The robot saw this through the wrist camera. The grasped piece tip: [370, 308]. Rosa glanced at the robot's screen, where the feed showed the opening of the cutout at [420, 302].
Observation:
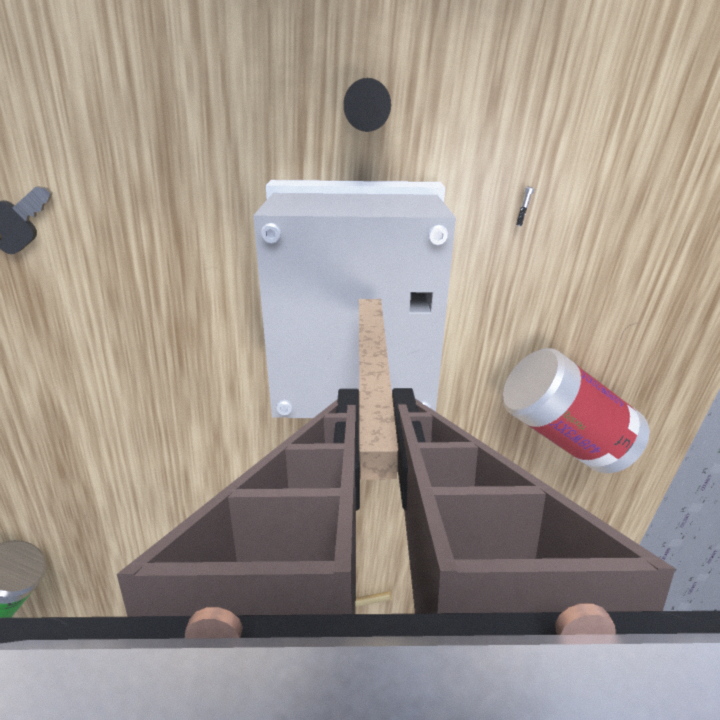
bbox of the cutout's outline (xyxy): [409, 292, 432, 312]
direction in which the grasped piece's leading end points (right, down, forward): [0.00, -0.48, 0.88]
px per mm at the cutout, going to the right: 2.8
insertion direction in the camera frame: [0.00, -0.48, 0.88]
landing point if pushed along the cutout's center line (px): [369, 301]
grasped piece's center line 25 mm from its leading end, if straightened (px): [371, 341]
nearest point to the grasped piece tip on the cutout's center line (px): [423, 309]

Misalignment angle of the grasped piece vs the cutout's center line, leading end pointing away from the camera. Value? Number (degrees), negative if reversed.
0

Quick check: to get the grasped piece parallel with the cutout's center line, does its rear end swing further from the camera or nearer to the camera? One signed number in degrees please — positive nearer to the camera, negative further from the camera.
0

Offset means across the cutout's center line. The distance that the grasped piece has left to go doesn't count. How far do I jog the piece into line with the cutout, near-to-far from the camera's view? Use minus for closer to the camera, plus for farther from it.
+4 mm

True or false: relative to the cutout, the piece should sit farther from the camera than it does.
True
